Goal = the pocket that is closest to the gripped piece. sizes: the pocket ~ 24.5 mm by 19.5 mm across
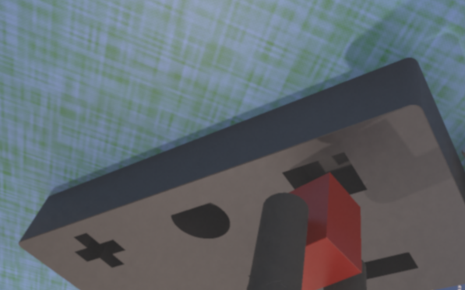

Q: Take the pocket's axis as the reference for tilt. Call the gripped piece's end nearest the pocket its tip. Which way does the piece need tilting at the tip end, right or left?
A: Right
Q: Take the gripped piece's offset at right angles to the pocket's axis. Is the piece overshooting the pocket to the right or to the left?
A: left
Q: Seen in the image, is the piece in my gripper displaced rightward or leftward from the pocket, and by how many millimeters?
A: Leftward, 2.0 mm
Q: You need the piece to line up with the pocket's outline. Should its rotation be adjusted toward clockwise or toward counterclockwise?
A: It should be adjusted toward clockwise.
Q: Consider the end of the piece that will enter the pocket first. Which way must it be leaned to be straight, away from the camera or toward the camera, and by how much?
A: Toward the camera, 3°
